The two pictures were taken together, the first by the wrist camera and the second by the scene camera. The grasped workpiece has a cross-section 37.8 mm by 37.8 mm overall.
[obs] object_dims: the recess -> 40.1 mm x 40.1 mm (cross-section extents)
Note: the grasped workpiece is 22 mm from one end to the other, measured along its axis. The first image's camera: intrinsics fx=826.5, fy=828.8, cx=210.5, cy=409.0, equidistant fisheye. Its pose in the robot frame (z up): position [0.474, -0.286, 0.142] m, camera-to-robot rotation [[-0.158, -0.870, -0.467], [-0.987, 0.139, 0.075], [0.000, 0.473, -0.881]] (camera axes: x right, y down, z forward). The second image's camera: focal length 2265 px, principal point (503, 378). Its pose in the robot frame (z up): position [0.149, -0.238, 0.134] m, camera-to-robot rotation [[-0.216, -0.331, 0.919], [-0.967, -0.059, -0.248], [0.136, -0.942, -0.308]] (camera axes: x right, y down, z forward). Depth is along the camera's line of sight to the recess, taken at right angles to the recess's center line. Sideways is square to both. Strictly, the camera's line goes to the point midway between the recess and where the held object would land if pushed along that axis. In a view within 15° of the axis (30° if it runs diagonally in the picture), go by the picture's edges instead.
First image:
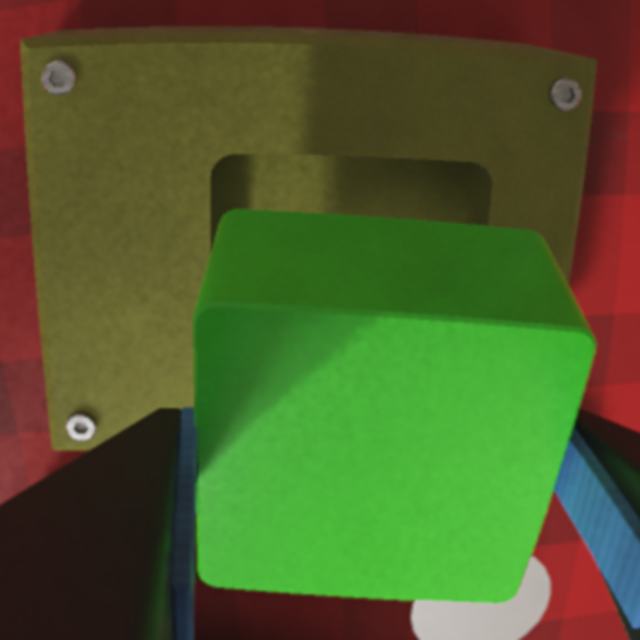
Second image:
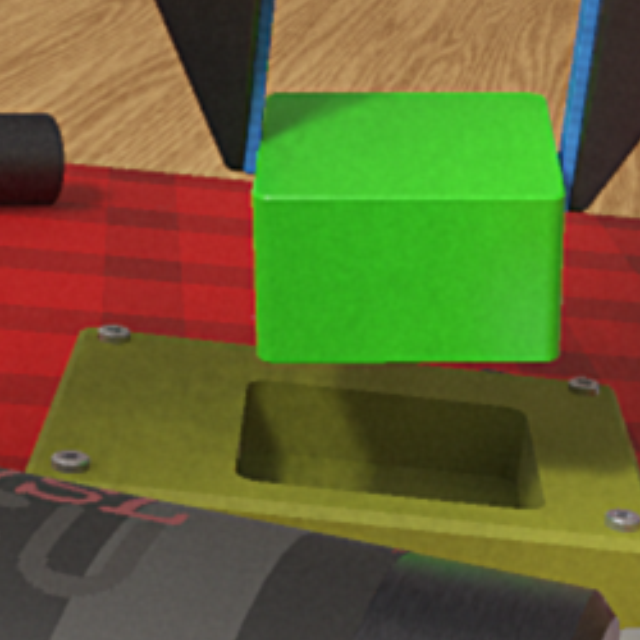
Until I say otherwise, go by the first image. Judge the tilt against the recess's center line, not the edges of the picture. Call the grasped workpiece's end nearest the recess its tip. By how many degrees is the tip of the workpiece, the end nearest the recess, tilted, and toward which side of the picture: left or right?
9.9° to the right

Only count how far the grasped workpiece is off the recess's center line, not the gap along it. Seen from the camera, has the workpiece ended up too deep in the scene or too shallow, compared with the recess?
Too deep

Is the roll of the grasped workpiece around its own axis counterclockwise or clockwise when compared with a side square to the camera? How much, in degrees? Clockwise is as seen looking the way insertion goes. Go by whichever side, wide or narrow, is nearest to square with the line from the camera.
Clockwise, 9.2 degrees

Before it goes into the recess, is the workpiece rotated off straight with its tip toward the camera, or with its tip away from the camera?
It's rotated with its tip toward the camera.
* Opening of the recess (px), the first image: (348, 292)
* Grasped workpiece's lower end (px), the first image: (372, 358)
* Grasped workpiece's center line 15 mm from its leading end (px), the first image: (376, 432)
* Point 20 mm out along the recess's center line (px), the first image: (372, 348)
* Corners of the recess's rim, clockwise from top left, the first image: (210, 153), (494, 163), (462, 414), (210, 414)
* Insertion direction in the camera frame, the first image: [0.00, -0.47, 0.88]
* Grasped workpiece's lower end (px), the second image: (407, 300)
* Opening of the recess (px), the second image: (389, 441)
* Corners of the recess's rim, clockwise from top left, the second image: (247, 378), (525, 408), (547, 512), (233, 479)
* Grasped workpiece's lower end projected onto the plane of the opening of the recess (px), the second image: (388, 444)
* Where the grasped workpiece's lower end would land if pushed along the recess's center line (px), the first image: (347, 299)
